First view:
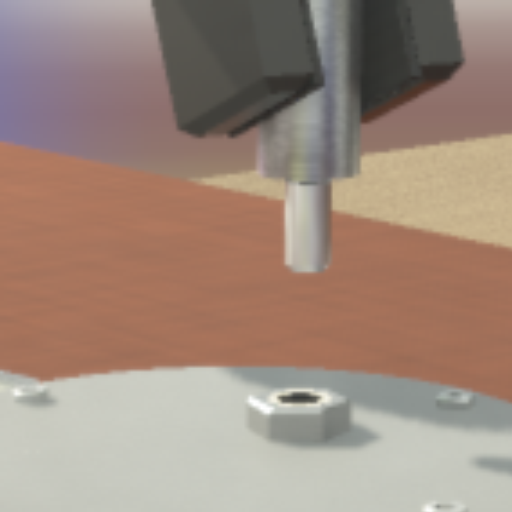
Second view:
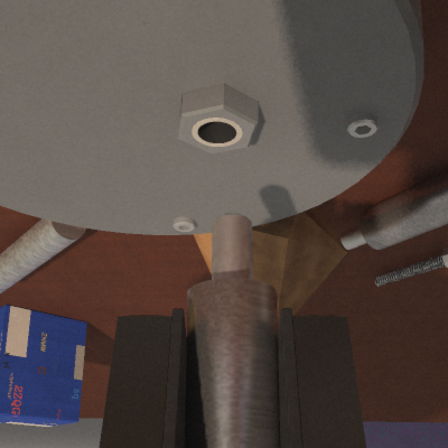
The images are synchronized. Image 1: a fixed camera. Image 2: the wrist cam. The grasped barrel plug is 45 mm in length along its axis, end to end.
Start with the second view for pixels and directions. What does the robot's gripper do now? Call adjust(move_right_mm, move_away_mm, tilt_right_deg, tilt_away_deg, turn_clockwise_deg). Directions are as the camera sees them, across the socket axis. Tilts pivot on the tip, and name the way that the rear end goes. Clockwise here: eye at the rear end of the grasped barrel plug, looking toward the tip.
adjust(-2.4, 1.9, -1, 1, 0)
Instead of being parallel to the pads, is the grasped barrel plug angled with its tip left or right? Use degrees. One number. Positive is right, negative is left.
0
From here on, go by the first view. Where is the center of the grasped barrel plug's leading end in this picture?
[307, 270]
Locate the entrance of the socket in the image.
[299, 398]
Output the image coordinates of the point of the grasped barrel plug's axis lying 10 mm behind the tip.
[308, 182]
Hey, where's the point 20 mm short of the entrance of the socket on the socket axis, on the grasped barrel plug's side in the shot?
[299, 228]
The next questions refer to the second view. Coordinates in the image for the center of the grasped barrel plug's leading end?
[232, 218]
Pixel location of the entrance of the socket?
[217, 132]
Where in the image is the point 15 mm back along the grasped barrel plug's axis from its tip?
[232, 322]
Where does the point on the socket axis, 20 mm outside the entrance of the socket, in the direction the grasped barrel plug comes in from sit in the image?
[213, 260]
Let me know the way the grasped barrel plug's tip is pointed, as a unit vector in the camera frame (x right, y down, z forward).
[0.00, -0.96, 0.27]
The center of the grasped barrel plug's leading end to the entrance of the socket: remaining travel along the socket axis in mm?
14.6 mm
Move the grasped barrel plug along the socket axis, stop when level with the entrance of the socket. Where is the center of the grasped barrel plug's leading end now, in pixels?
[234, 125]
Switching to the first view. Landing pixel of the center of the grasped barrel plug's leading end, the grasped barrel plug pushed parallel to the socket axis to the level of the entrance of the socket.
[307, 392]
